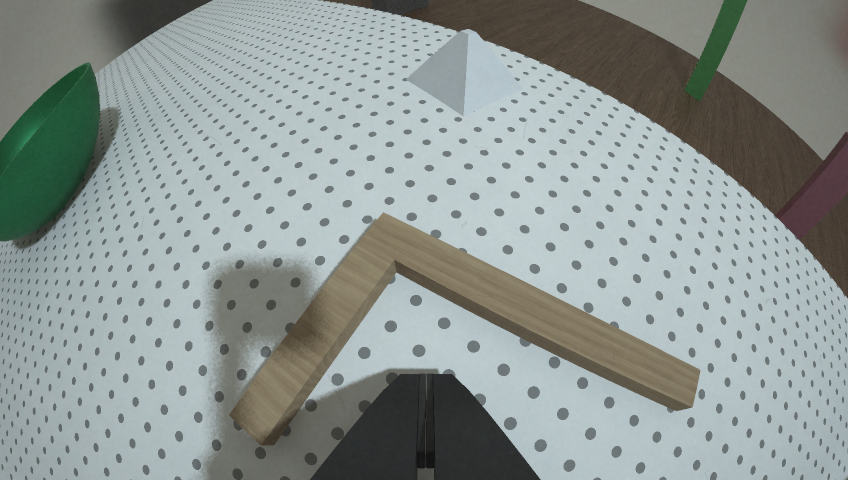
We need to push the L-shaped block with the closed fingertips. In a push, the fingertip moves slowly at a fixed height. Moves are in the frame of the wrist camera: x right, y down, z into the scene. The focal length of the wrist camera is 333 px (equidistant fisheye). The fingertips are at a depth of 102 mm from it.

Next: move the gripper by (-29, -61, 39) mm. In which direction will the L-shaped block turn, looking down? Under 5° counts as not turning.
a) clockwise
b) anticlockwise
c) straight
a

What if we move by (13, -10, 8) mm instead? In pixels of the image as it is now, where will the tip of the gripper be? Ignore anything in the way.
(464, 346)
